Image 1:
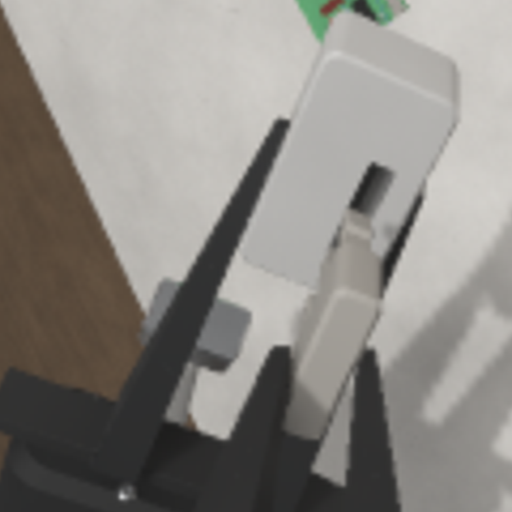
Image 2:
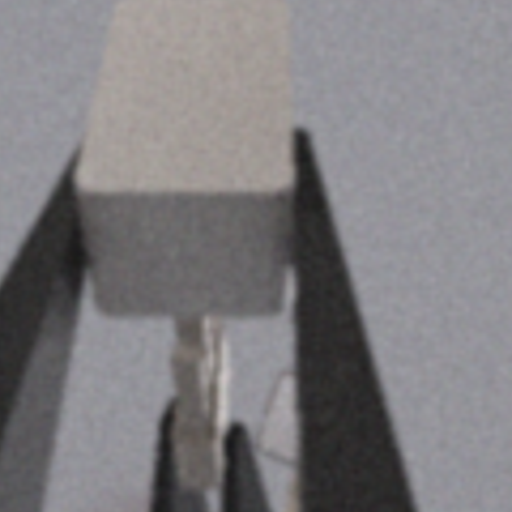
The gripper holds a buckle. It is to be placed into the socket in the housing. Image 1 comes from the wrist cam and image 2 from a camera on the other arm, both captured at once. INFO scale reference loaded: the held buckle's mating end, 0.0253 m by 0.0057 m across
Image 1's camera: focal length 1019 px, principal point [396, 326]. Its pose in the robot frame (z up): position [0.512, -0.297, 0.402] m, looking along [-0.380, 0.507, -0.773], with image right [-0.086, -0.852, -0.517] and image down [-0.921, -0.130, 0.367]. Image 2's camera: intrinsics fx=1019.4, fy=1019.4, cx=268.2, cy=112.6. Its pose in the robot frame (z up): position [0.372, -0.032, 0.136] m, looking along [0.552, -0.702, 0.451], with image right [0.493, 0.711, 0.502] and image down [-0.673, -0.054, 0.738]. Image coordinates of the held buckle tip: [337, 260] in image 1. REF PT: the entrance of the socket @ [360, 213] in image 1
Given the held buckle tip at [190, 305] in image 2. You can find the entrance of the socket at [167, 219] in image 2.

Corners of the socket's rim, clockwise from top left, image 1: [370, 161], [396, 172], [350, 263], [325, 253]
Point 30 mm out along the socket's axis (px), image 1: [350, 286]
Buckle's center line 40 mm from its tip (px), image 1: [329, 351]
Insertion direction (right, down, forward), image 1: [0.04, -0.57, 0.82]
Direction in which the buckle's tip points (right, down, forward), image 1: [-0.01, -0.45, 0.89]
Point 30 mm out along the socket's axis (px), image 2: [176, 335]
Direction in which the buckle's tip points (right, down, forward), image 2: [-0.02, -0.70, -0.71]
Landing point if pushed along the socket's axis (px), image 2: [184, 222]
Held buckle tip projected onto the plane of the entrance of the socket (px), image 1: [345, 211]
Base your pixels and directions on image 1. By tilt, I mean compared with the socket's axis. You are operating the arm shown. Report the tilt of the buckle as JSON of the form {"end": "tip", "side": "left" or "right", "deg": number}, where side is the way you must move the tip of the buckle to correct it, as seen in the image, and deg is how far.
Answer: {"end": "tip", "side": "right", "deg": 2}
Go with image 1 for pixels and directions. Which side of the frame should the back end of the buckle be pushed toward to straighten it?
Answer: Left
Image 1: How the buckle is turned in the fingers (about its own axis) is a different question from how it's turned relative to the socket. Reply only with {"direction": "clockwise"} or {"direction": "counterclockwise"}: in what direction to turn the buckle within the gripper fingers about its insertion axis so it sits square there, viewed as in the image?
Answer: {"direction": "counterclockwise"}
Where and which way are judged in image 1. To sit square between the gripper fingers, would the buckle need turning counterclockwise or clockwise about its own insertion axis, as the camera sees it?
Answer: Counterclockwise
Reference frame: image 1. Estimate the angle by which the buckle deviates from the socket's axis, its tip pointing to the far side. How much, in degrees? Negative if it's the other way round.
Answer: 9
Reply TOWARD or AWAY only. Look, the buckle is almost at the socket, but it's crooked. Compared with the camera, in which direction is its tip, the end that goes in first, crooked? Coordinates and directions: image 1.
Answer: AWAY
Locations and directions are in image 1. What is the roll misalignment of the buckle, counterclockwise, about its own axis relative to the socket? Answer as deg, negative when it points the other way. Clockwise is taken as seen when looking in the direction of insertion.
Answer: 1
